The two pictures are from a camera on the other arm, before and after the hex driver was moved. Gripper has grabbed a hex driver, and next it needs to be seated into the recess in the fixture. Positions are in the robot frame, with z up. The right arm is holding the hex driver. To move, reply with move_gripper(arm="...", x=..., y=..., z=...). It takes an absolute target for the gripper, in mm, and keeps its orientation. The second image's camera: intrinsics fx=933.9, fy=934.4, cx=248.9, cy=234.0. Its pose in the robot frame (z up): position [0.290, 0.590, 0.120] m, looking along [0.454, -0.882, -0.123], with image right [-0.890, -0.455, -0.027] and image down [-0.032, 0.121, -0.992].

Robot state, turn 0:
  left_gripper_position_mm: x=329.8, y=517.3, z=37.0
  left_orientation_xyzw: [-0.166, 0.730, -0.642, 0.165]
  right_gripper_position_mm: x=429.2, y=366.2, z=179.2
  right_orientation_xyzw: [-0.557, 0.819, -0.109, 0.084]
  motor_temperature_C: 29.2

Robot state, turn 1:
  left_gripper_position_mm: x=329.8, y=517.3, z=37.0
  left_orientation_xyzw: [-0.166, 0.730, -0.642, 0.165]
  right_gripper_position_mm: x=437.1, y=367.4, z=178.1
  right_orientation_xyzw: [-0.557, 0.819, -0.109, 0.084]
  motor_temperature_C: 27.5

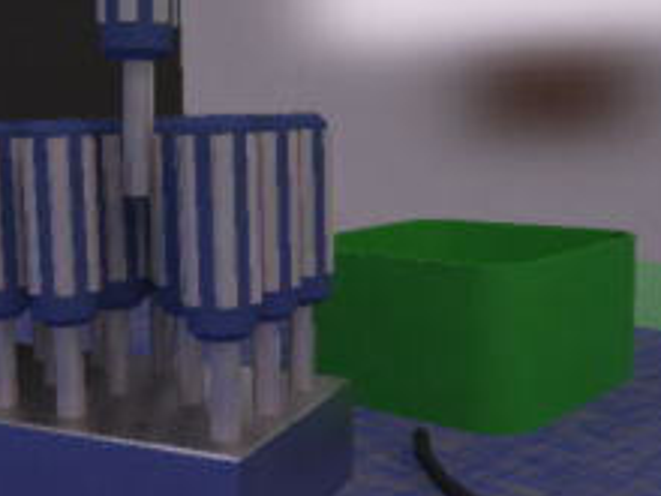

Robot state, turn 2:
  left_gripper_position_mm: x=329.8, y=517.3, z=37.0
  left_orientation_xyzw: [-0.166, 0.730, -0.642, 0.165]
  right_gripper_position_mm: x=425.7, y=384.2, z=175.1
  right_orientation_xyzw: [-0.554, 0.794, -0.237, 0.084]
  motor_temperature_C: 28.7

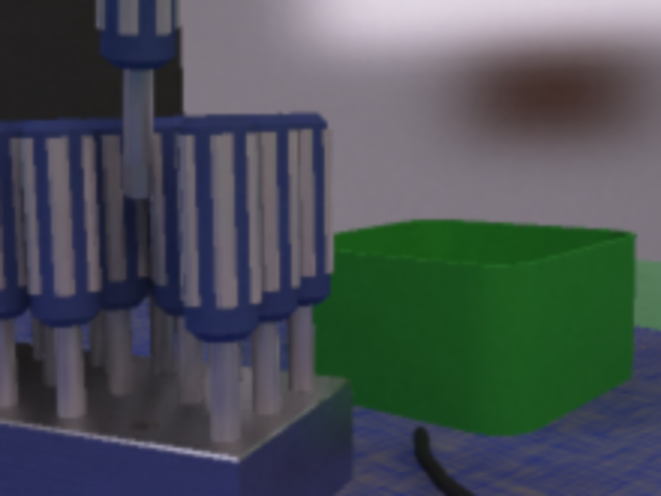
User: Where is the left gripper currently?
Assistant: x=329.8, y=517.3, z=37.0
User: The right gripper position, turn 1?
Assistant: x=437.1, y=367.4, z=178.1
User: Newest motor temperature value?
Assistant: 28.7 C
